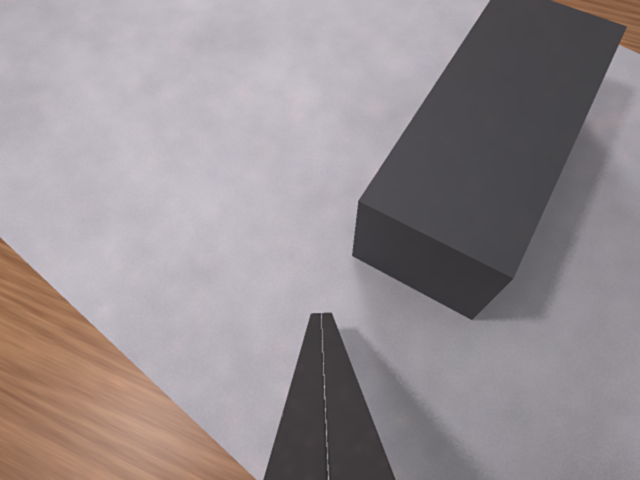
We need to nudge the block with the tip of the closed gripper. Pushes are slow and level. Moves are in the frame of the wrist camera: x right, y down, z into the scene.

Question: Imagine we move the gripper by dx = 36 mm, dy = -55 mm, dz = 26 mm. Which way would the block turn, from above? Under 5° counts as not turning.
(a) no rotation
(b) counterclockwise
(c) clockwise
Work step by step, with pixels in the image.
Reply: The push goes from (321, 328) to (403, 192).
In the image, it goes mostly up.
The center of mass is at (487, 143). Projected to the push's height, it's at (481, 154).
The push's line passes left of the center of mass.
Pushing up, left of the center of mass, turns it clockwise.
Answer: c
